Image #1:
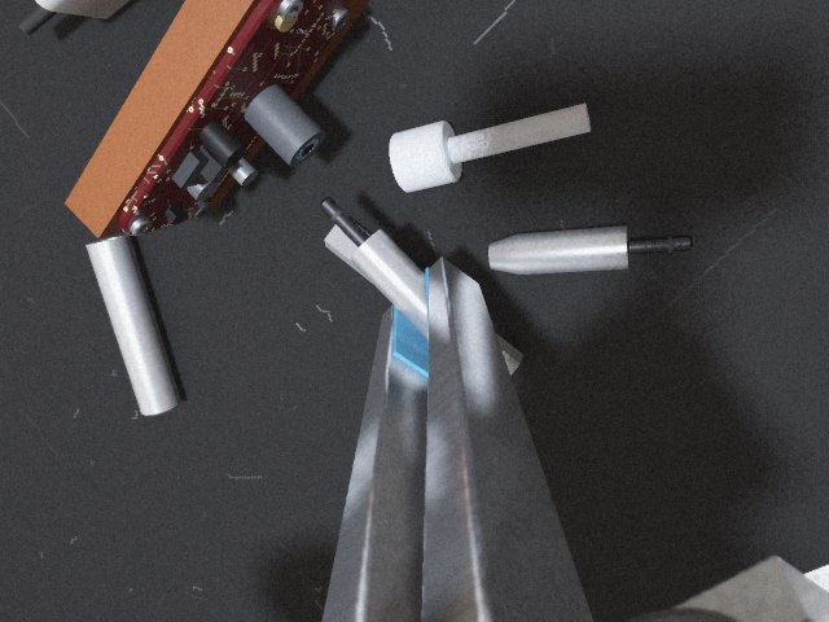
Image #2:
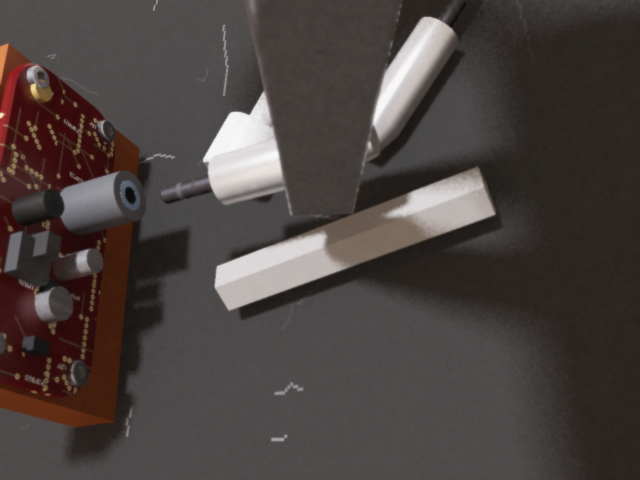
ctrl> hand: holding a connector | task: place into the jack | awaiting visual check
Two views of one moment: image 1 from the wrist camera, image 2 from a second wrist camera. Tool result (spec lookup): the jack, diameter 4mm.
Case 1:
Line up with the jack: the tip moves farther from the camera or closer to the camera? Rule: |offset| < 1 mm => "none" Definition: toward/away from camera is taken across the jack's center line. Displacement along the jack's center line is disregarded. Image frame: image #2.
farther
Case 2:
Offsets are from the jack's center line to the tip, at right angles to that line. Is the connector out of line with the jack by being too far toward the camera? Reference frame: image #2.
Yes
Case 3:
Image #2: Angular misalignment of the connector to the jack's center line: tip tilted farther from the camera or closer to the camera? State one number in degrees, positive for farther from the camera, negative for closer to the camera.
0
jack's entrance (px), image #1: [307, 149]
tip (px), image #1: [323, 201]
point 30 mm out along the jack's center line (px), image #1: [397, 242]
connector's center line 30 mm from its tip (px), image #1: [414, 294]
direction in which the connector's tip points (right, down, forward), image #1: [-0.70, -0.72, 0.01]
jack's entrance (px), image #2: [130, 195]
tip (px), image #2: [163, 196]
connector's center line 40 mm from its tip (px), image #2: [342, 147]
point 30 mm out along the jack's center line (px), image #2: [250, 161]
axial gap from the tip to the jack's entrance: 11 mm
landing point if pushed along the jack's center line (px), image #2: [119, 208]
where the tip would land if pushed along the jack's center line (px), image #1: [289, 165]
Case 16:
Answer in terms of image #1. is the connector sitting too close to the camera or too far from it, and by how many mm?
too close to the camera, 1 mm
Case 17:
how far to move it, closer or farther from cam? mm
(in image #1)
farther, 1 mm
